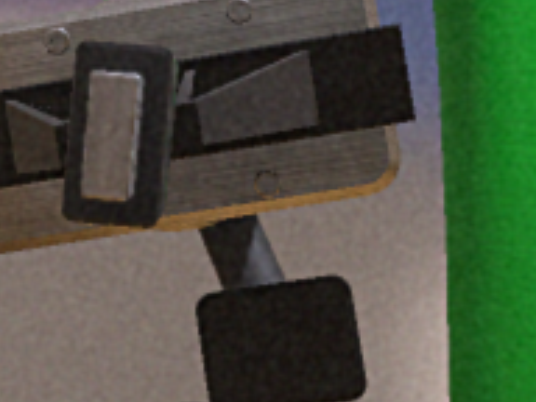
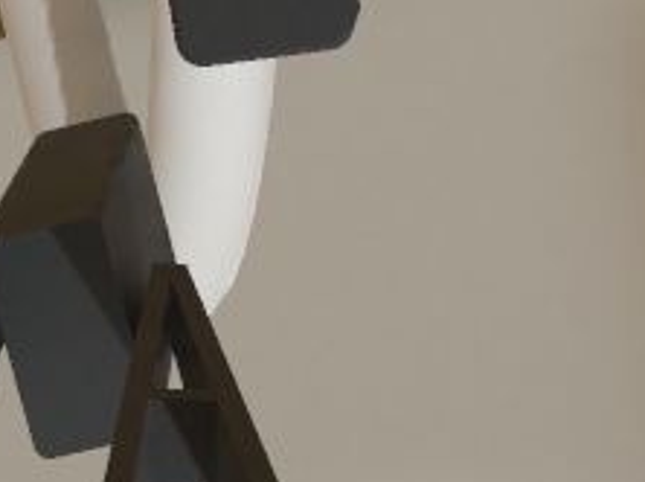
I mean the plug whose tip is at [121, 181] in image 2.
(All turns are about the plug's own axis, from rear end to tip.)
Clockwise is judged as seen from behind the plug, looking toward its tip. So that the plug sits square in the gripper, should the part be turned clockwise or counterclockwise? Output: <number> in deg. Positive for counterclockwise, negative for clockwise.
-14.5
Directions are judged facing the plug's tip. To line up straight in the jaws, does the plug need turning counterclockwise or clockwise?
Counterclockwise
